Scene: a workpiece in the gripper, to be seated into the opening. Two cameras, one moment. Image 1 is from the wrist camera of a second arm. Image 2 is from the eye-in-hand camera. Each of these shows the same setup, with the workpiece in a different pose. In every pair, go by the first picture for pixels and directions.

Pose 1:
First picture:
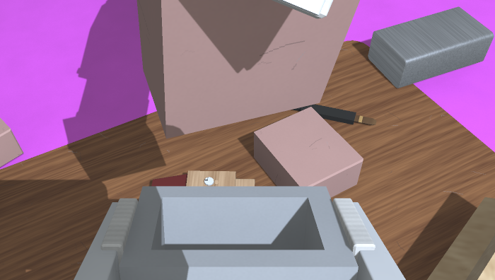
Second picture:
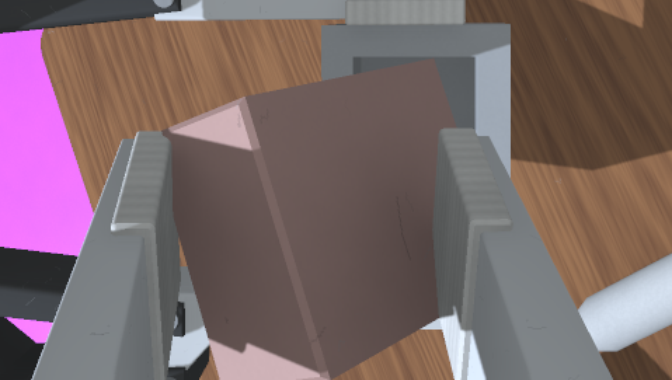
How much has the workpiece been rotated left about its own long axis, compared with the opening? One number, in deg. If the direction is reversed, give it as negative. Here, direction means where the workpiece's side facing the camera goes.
-20
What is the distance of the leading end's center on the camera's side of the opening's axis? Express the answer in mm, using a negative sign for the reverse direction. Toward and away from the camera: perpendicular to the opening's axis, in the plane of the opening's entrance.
-2.5
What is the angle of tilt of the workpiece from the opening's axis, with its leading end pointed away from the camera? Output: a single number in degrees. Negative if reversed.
+32
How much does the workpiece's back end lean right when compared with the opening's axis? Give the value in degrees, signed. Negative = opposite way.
+5
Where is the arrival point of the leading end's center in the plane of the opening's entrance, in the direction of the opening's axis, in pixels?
(229, 216)

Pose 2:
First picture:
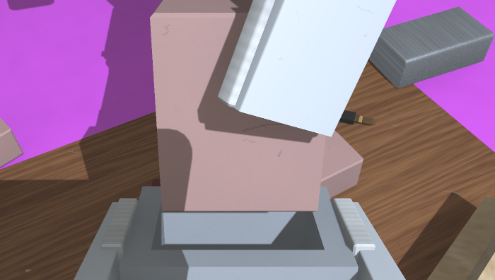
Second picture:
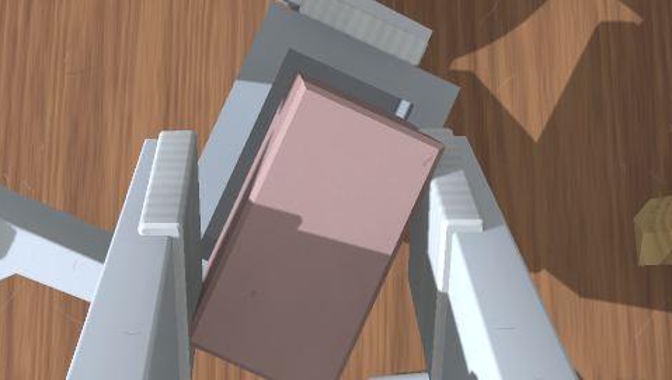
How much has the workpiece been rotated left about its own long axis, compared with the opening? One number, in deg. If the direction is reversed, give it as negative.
0
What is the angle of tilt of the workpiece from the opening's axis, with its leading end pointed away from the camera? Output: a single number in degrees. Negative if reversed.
0
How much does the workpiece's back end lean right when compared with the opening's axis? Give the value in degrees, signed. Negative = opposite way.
0
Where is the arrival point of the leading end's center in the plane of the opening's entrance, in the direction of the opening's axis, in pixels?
(237, 221)

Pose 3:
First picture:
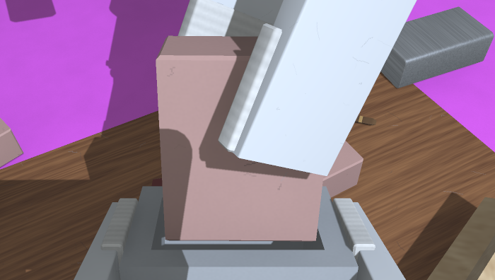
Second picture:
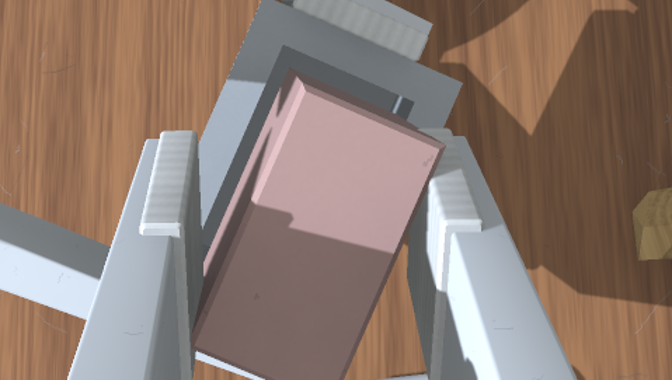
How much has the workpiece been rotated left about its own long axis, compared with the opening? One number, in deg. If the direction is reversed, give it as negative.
0
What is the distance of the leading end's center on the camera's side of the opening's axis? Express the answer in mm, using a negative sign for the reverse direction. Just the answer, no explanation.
-0.1
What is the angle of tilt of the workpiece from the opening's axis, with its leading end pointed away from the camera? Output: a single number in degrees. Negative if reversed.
0
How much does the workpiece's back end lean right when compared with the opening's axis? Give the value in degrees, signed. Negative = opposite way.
0
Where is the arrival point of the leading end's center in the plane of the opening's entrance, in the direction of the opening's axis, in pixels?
(239, 221)

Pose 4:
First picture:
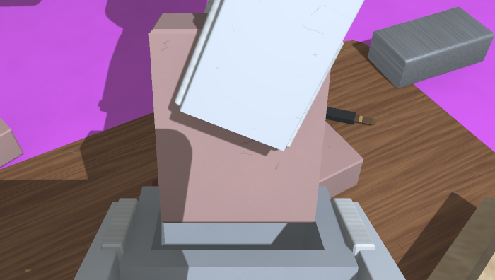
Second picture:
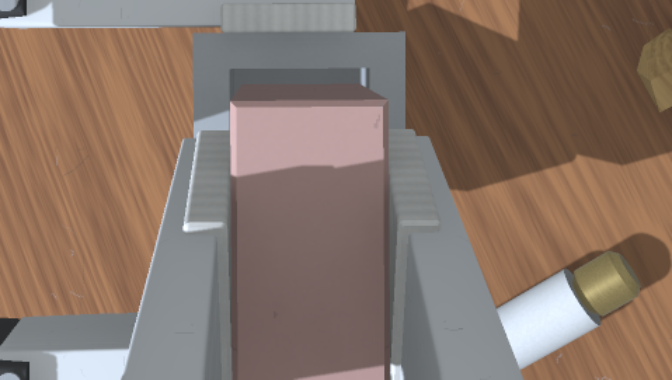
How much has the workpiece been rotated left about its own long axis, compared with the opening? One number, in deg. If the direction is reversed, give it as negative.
0
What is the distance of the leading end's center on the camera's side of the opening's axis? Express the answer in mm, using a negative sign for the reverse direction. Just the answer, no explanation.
0.0
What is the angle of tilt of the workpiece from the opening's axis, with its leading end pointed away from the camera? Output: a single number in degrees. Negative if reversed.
0
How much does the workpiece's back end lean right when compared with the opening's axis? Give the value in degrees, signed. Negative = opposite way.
0
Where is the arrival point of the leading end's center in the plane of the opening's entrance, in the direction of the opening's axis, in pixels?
(236, 221)

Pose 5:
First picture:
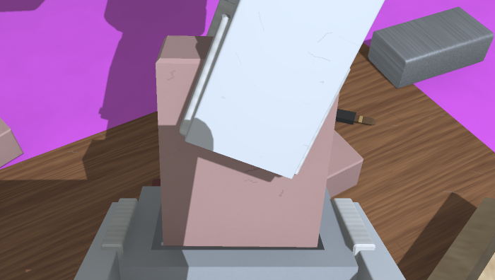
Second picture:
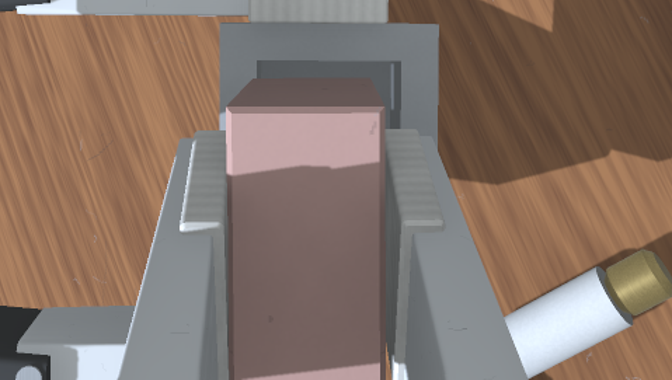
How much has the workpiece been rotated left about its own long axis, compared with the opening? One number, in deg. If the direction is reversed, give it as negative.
-1
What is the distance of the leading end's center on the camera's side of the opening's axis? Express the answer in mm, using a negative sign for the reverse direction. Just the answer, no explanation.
+2.9
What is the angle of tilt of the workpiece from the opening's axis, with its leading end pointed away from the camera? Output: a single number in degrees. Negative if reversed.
+2
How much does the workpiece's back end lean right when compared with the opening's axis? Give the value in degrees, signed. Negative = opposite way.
+1
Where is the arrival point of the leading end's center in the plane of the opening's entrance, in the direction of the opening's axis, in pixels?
(238, 227)
